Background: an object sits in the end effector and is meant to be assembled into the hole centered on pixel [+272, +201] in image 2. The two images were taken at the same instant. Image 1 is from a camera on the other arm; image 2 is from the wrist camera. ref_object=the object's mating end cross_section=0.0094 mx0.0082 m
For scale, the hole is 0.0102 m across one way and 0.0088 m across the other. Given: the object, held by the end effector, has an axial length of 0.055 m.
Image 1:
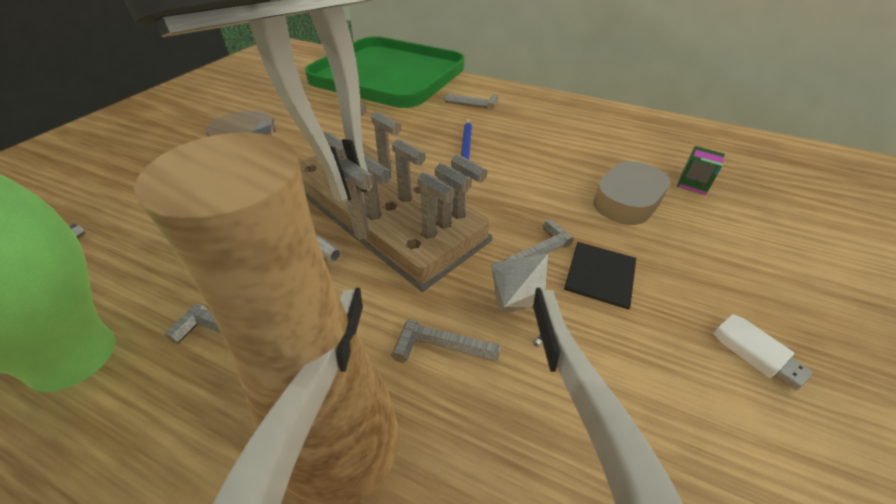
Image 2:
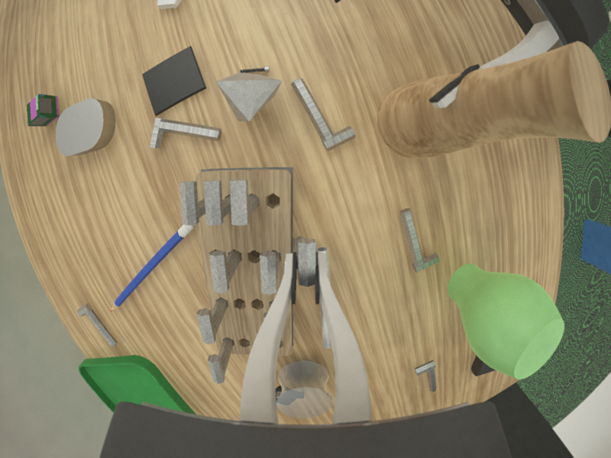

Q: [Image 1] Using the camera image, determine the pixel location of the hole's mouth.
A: (413, 243)
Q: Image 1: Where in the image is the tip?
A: (362, 235)
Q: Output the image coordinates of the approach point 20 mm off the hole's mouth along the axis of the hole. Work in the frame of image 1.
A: (411, 218)
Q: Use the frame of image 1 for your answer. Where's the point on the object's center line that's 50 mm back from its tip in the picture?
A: (347, 169)
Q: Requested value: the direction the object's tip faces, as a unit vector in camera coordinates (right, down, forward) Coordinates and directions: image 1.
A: [0.01, 0.69, 0.72]
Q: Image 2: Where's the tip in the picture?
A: (300, 242)
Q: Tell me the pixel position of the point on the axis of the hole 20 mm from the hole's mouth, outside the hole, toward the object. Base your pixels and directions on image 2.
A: (270, 207)
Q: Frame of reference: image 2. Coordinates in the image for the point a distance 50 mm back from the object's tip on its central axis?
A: (306, 274)
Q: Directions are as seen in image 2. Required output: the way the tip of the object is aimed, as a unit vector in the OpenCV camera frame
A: [-0.08, -0.27, 0.96]
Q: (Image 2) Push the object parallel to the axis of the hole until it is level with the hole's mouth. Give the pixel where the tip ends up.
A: (300, 242)
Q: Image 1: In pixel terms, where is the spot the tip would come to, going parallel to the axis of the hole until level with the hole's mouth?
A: (362, 235)
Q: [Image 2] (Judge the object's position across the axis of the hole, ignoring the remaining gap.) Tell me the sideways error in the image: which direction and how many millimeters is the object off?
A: Right, 17.7 mm
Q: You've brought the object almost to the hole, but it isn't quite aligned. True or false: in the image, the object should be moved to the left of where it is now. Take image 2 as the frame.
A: True
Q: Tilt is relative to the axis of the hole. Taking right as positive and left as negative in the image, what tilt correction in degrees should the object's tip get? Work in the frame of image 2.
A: 2°
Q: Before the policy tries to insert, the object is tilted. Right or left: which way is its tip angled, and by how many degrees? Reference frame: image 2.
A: Left, 2 degrees
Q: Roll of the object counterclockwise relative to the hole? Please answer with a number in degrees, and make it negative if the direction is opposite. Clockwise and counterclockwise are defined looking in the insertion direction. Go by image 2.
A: 1
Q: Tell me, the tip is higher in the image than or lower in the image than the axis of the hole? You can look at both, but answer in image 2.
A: lower
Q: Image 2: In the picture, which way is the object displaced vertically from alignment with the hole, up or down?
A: Down
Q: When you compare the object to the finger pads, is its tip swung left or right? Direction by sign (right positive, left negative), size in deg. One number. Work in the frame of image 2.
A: -5
